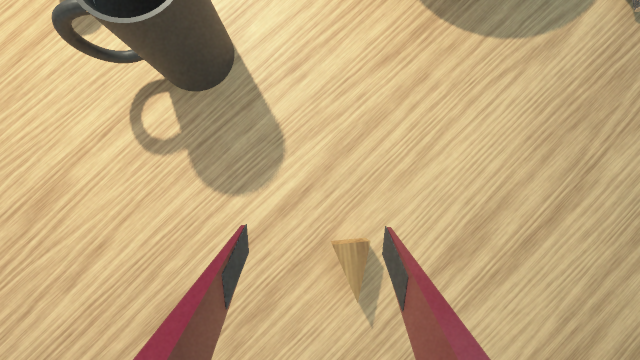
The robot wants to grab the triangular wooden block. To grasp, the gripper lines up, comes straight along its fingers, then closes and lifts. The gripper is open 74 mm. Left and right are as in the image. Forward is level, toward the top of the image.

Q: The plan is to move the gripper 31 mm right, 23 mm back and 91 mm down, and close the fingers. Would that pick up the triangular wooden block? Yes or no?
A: Yes

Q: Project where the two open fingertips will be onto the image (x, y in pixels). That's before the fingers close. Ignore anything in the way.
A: (309, 254) and (396, 255)
